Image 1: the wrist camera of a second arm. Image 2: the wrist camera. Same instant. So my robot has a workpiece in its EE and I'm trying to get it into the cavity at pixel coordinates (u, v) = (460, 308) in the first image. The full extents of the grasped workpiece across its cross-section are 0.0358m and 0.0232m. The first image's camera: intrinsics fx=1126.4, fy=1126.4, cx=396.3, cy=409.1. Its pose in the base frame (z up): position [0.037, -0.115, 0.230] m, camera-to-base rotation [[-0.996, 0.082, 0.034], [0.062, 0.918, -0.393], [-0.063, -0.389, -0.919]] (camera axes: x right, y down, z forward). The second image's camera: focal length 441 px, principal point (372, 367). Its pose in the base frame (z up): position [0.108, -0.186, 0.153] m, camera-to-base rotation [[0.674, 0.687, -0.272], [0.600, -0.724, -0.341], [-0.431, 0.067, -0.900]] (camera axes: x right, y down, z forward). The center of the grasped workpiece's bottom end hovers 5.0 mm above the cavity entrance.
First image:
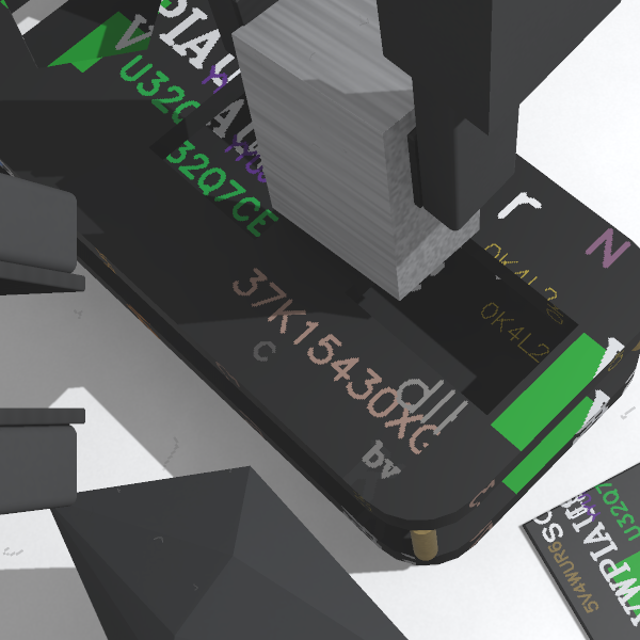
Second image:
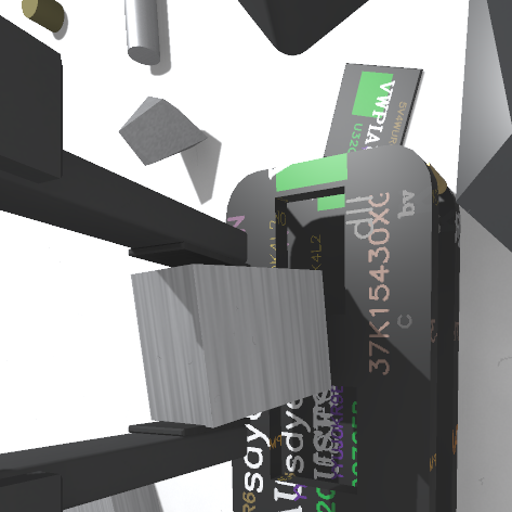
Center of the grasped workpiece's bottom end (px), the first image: (374, 218)
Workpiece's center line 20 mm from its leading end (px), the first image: (366, 148)
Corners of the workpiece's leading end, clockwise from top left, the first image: (272, 207), (352, 143), (479, 229), (399, 301)
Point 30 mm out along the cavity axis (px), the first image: (458, 227)
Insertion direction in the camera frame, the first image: [0.06, 0.39, 0.92]
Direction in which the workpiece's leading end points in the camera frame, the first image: [0.06, 0.51, 0.86]
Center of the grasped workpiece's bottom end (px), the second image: (297, 331)
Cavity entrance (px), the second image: (309, 254)
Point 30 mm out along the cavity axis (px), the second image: (244, 235)
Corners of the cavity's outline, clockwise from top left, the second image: (274, 197), (344, 185), (345, 314), (276, 316)
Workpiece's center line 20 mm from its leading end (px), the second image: (250, 337)
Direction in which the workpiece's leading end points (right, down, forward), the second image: [0.51, -0.15, 0.84]
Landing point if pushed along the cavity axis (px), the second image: (306, 331)
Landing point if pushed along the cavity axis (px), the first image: (376, 231)
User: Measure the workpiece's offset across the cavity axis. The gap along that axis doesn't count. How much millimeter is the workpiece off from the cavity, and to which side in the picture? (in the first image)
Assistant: 15 mm to the left
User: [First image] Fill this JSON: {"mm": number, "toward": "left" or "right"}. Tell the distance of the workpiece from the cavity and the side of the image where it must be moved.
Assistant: {"mm": 15, "toward": "right"}
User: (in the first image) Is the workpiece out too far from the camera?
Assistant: Yes
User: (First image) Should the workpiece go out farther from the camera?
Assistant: No
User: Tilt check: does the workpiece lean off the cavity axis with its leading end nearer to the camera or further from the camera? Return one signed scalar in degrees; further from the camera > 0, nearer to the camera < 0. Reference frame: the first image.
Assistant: -8
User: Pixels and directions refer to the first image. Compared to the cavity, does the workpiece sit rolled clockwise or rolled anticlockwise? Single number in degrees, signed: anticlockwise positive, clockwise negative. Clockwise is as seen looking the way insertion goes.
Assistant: +2
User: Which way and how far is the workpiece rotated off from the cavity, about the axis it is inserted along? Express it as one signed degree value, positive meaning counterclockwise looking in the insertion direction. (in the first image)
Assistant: +2°
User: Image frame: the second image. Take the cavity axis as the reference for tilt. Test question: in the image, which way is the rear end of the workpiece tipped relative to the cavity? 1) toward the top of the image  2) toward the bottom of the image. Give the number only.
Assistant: 2
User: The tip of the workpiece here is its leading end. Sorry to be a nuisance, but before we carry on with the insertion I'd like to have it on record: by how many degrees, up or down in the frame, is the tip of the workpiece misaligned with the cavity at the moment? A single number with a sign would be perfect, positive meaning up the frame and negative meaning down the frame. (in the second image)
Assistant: +6°
